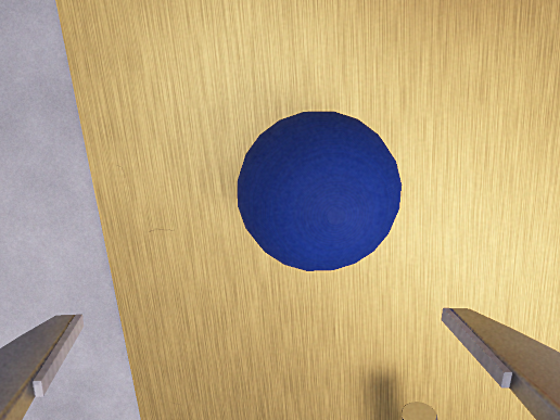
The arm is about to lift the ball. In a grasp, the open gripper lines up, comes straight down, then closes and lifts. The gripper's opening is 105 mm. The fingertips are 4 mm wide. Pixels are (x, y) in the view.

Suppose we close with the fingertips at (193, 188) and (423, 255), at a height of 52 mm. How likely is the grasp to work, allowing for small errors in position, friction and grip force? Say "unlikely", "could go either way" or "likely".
could go either way
